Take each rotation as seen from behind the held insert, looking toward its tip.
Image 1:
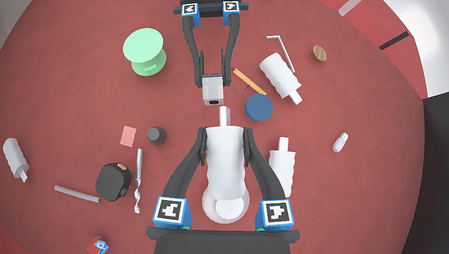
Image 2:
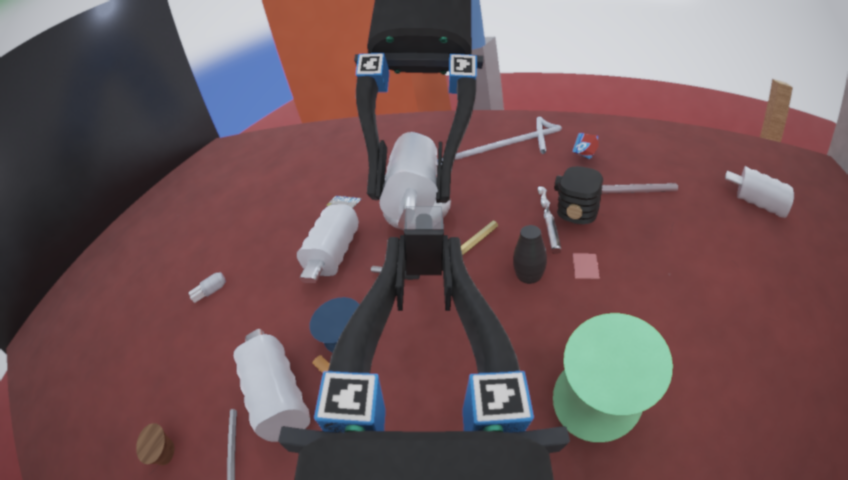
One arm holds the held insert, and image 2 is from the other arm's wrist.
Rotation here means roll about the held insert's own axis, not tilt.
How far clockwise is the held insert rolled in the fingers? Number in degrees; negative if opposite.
-21

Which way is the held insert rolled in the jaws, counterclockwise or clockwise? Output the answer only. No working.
Counterclockwise
